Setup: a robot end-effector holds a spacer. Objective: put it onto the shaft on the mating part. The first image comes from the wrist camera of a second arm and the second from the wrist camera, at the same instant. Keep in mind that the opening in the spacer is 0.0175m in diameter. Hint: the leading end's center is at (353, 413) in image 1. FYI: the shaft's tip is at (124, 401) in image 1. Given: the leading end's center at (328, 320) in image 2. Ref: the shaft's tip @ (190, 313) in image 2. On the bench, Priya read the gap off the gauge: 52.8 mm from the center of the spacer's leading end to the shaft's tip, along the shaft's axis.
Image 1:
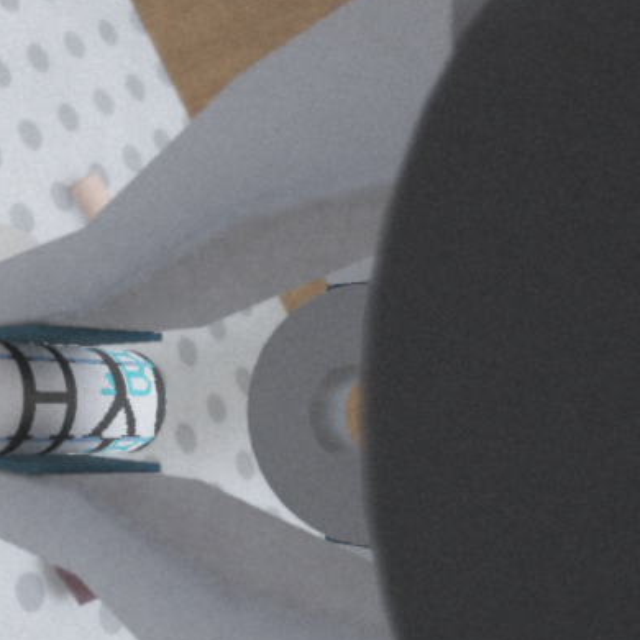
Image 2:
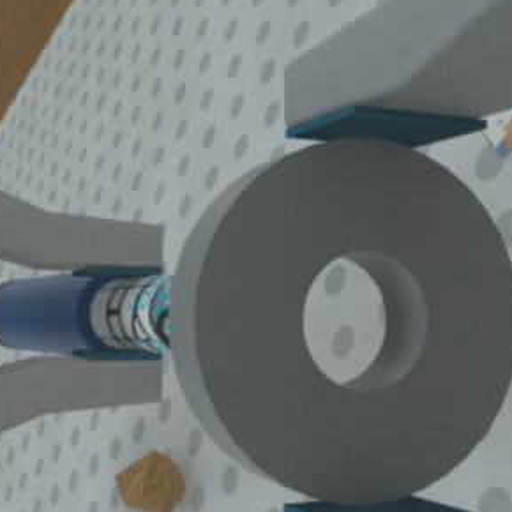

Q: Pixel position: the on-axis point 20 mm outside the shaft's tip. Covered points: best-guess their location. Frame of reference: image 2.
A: (239, 313)

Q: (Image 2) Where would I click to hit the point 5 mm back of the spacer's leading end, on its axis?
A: (347, 320)

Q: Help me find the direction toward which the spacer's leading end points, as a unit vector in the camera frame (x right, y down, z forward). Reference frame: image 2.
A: [-0.30, 0.01, 0.95]

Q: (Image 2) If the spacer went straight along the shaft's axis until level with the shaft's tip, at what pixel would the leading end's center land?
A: (174, 319)

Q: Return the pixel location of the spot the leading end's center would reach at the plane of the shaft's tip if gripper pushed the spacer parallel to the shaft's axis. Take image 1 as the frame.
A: (142, 409)

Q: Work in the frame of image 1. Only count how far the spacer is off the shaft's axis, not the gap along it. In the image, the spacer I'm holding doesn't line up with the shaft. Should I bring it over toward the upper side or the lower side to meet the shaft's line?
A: upper

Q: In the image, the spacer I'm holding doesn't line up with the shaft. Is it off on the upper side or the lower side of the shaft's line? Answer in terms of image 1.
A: lower

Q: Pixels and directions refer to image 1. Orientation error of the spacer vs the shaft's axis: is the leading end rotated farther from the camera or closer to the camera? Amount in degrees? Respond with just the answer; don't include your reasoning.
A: Farther, 4.4 deg

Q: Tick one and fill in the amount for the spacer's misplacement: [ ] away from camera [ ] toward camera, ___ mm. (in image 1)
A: Toward camera, 3.3 mm

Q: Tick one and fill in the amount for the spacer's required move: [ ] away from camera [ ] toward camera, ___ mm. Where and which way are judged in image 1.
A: Away from camera, 3.3 mm

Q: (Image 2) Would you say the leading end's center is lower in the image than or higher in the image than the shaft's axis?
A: Lower
